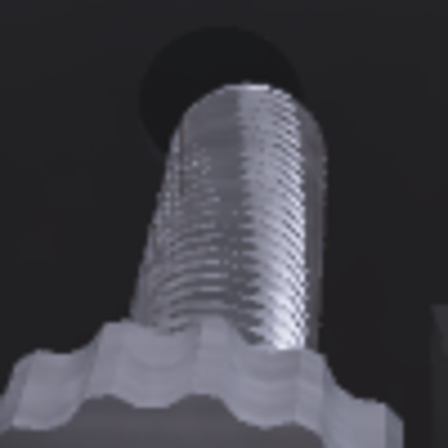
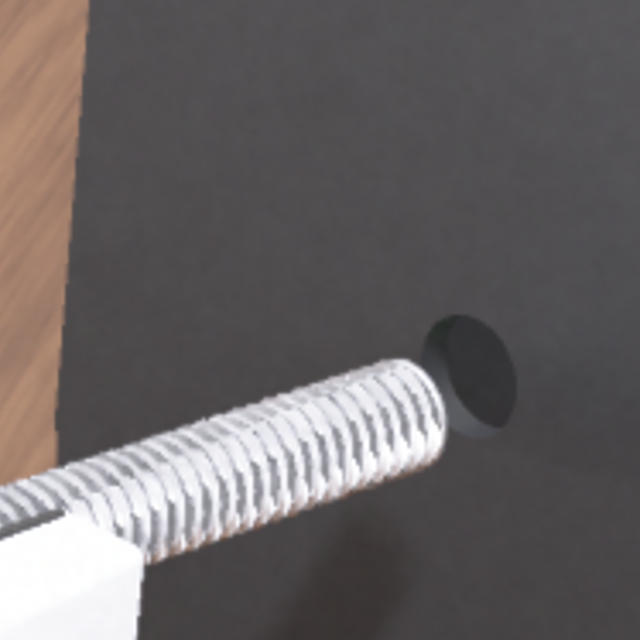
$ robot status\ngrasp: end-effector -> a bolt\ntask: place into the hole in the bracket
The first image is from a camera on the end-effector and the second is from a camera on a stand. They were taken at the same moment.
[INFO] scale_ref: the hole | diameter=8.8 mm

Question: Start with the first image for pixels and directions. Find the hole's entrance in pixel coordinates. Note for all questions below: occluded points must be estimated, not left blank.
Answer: (221, 108)
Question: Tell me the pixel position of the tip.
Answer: (249, 157)
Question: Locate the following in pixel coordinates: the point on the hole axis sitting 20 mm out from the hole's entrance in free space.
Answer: (232, 229)
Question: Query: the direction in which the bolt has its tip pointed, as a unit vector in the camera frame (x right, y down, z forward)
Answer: [0.12, -0.10, 0.99]
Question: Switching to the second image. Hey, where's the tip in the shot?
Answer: (410, 413)
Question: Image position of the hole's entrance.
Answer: (468, 376)
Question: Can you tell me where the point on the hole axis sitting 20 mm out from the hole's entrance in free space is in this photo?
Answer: (273, 447)
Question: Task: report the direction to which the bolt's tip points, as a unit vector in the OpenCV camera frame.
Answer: [0.72, -0.32, 0.62]
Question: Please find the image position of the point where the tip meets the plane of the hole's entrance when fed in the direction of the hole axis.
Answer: (480, 387)
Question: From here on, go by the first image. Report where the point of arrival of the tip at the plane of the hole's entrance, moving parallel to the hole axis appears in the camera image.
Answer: (244, 115)
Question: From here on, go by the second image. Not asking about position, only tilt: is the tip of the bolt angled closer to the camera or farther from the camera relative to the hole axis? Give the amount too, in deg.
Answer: closer, 5.1°
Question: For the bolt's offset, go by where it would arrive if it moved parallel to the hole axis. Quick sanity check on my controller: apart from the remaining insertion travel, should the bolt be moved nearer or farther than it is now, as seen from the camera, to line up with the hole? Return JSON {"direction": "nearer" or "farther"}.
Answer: {"direction": "farther"}
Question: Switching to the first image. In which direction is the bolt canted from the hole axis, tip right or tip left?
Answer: right
